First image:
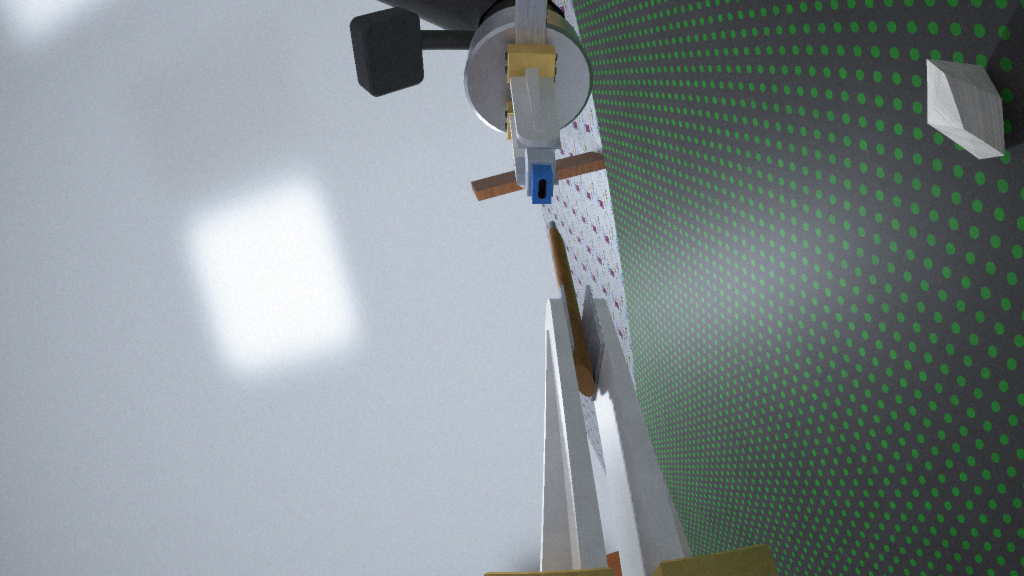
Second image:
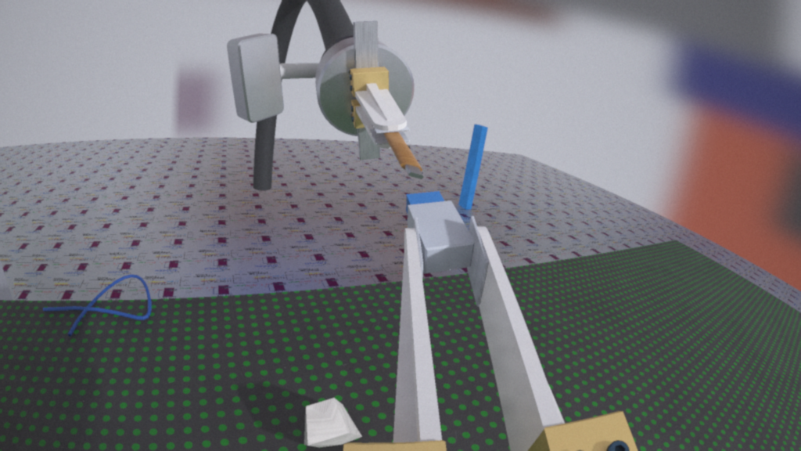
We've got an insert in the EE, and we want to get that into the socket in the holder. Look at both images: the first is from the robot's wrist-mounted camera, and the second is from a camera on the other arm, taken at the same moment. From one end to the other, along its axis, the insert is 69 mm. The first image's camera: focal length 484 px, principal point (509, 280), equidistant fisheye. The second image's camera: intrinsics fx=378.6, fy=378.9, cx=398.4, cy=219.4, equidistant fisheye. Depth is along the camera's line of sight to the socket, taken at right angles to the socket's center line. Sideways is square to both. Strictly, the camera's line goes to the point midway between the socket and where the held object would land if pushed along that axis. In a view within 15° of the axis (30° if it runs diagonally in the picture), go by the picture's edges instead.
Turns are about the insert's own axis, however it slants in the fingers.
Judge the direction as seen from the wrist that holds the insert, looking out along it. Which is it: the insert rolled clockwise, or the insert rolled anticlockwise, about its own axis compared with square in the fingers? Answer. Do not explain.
Anticlockwise

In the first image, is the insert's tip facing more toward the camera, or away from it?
Away

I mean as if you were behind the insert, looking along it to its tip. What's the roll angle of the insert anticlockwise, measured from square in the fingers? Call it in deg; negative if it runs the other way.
22

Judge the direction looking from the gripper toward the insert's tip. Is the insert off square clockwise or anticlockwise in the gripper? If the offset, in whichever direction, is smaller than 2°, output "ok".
Anticlockwise

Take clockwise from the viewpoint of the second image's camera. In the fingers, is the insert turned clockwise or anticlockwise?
Clockwise
